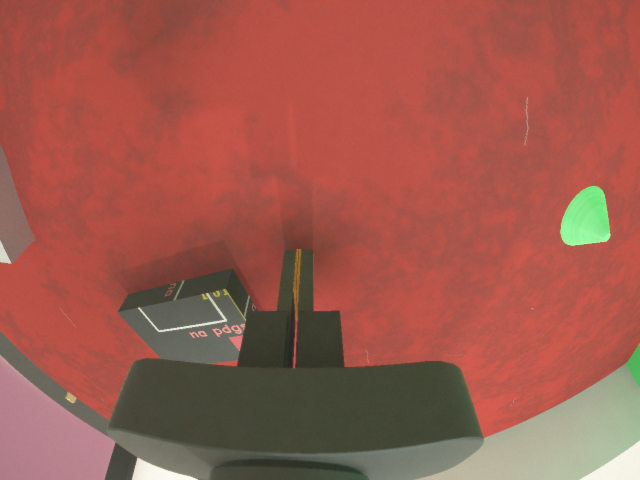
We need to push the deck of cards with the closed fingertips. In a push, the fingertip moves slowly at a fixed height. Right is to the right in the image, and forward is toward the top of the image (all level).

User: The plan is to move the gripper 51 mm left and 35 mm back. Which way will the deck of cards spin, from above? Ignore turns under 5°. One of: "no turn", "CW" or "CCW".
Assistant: no turn
